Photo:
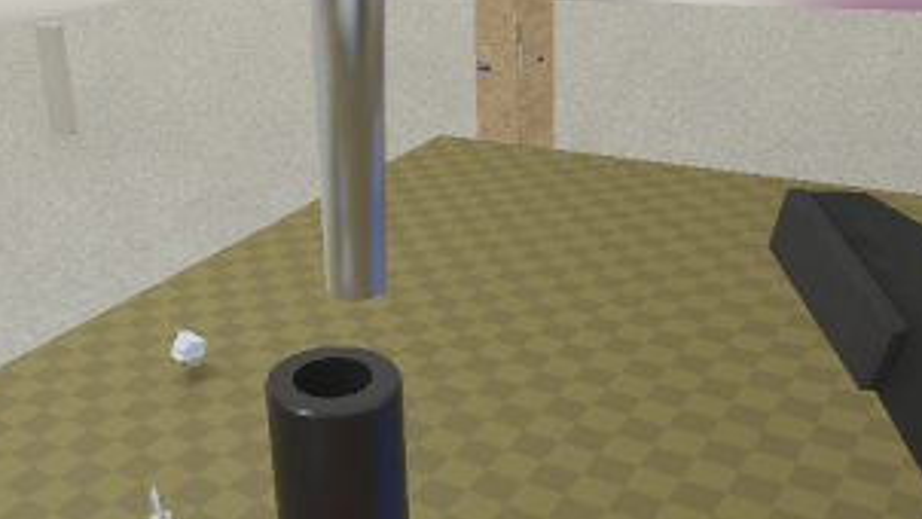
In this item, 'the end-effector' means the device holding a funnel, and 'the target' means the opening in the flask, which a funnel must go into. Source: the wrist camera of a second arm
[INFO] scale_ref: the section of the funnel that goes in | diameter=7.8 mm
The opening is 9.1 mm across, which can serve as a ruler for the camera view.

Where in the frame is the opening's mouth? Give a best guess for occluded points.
(332, 377)
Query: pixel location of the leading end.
(356, 285)
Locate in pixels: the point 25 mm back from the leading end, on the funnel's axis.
(348, 60)
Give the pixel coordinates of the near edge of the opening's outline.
(333, 398)
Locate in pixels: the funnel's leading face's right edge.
(385, 284)
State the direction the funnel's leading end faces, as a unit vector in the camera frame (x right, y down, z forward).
[0.06, 0.91, 0.41]
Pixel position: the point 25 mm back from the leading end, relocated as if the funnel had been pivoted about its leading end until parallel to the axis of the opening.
(341, 53)
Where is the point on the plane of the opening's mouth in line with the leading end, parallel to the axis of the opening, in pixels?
(362, 386)
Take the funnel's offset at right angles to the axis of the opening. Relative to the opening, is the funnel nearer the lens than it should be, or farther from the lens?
Nearer
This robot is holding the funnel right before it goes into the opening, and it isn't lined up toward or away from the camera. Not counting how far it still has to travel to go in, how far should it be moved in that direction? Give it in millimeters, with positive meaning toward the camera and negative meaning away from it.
-2 mm
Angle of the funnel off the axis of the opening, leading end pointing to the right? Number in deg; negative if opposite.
-1
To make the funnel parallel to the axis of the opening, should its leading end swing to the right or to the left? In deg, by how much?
right, 1 degree
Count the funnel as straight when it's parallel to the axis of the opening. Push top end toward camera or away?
away
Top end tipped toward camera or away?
toward
